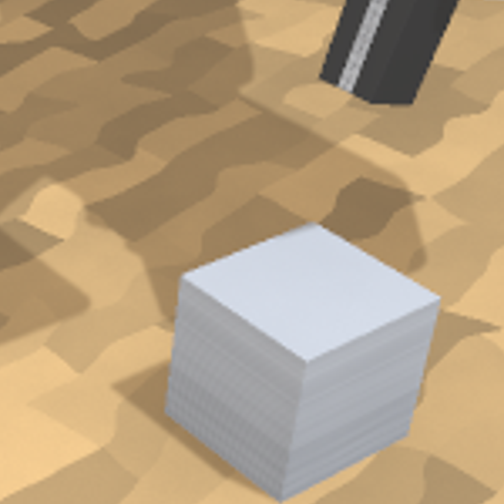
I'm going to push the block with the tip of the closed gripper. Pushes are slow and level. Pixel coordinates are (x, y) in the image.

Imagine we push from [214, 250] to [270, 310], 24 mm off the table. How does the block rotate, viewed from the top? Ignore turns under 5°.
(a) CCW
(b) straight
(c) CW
b
